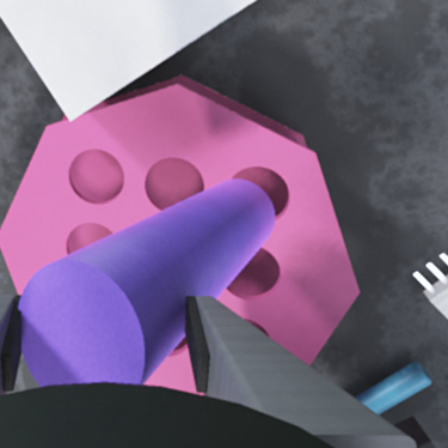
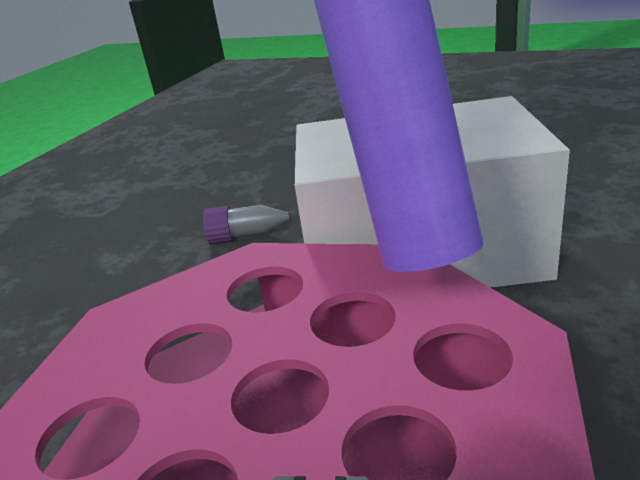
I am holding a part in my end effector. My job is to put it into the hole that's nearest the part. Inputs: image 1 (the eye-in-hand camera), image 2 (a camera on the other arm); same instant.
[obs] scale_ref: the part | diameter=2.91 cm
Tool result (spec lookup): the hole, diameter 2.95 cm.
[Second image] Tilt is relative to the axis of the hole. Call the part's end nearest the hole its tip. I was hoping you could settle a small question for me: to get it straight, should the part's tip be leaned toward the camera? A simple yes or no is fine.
No
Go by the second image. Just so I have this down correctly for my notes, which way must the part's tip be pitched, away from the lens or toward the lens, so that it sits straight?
Away
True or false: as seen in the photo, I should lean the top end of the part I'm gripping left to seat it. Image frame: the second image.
False
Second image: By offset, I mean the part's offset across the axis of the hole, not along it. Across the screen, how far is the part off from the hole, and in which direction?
7.9 mm to the left
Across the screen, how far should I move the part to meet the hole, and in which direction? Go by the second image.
7.9 mm to the right
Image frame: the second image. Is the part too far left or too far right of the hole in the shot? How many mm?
Left, 7.9 mm
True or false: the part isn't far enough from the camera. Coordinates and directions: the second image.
False
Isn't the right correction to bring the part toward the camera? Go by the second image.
Yes
